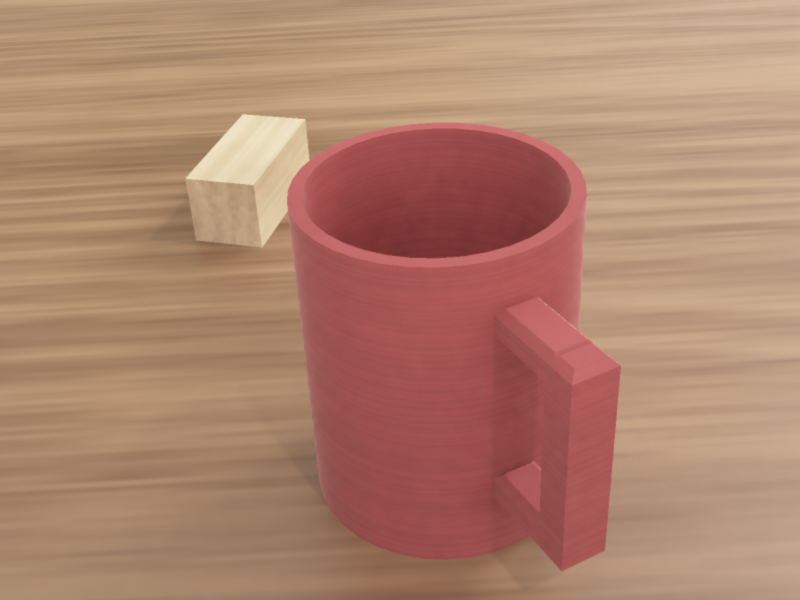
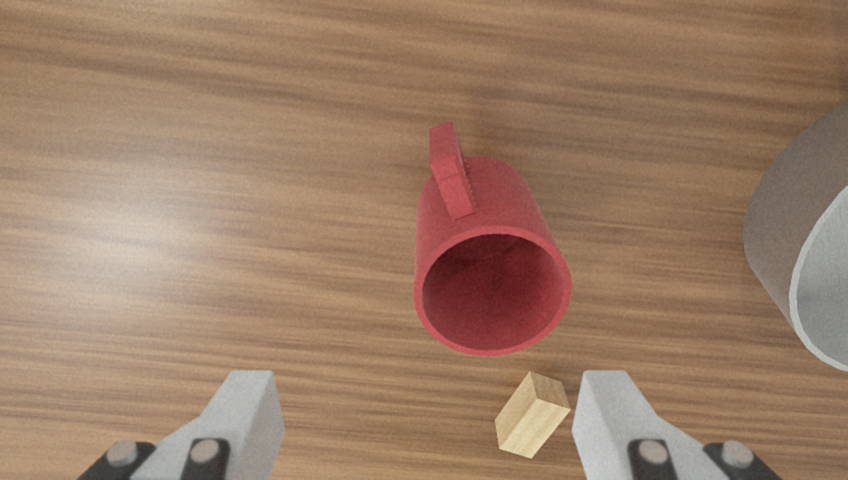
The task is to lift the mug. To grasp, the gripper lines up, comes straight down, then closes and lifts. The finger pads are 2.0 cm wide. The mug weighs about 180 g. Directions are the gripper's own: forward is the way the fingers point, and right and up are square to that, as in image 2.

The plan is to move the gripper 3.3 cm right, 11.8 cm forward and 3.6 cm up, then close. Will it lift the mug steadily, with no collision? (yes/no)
no
